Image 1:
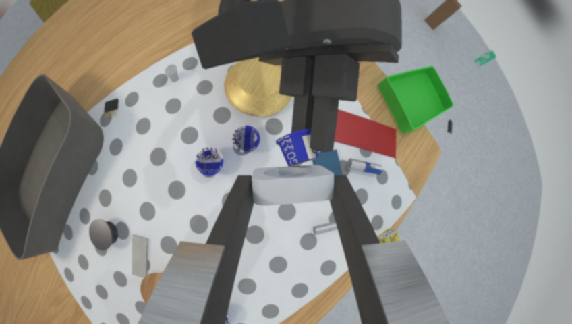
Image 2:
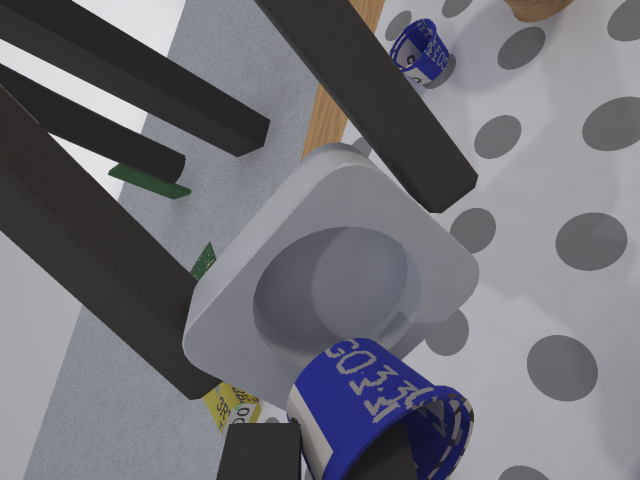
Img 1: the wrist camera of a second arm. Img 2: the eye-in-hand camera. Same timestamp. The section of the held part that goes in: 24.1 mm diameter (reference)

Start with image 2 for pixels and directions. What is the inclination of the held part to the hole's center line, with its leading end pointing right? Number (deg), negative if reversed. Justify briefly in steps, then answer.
Leading end at [339, 388]
10 mm back along its center line: [368, 424]
If it were straight, that would be at [350, 430]
The difference has a component of 18.6 px right
At about 5.45 px/mm, that's 18.6 / 5.45 = 3.4 mm
Its tail end leans asin(3.4 / 10) = 20° that way, so its leading end points left
Answer: -20
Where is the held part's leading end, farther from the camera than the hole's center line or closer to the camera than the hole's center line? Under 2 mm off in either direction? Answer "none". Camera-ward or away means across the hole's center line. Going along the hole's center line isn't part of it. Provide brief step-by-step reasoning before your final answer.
Image 2: leading end at [339, 388], hole at [339, 305]
Image 1: leading end at [303, 161], hole at [287, 171]
Let g be the gap along the axis, d the offset away from image 2's camera, and s the offset to the right in image 2
s ≈ -4.8 mm
In image 2 it looks 15.8 mm out along the axis: 0.61 g + 0.79 d + 0.04 s = 15.8
In image 1 it looks 6.9 mm out along the axis: 0.98 g + 0.17 d + 0.09 s = 6.9
Solving: g = 4.6 mm, d = 16.7 mm
Answer: Farther
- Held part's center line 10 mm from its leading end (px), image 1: [299, 149]
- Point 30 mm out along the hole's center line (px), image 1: [286, 127]
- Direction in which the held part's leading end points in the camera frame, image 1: [0.30, 0.95, -0.06]
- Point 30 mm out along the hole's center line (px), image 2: [387, 441]
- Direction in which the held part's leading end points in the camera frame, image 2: [-0.49, -0.38, 0.78]
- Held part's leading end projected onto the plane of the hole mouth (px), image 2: [335, 372]
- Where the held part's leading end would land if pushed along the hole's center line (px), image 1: [303, 167]
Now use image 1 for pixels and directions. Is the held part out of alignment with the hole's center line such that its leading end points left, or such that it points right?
Right
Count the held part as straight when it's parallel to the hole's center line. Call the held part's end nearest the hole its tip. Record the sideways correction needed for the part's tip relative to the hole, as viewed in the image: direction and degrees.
Left, 16°
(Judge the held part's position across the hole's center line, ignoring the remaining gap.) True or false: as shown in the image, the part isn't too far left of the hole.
True
